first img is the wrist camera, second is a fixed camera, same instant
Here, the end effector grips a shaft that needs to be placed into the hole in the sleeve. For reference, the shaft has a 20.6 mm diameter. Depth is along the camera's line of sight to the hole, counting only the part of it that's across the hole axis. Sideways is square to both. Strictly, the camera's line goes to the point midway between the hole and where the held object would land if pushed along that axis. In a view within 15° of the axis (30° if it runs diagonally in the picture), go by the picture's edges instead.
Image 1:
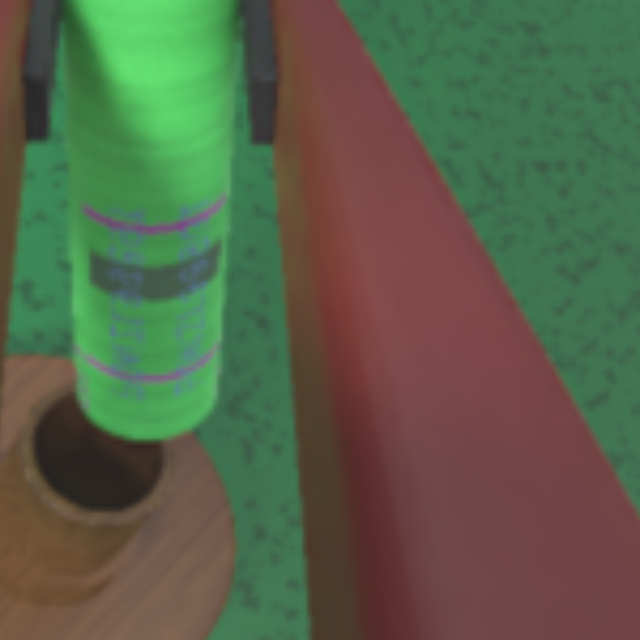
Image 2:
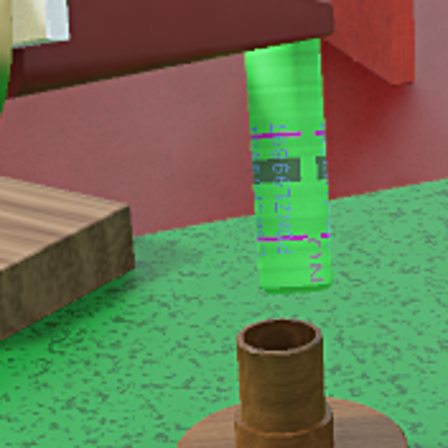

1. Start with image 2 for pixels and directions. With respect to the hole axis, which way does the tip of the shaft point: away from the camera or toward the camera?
toward

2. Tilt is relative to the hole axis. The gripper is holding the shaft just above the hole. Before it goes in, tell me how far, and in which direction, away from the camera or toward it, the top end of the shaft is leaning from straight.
20 degrees, away from the camera
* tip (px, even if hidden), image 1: [147, 394]
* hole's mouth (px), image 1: [98, 450]
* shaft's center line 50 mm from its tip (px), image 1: [149, 130]
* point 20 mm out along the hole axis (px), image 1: [133, 394]
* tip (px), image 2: [297, 291]
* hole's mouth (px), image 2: [279, 335]
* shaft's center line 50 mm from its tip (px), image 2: [285, 108]
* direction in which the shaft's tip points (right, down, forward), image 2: [0.06, 0.99, 0.15]
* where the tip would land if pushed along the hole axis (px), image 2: [299, 334]
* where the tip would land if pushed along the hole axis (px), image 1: [124, 430]
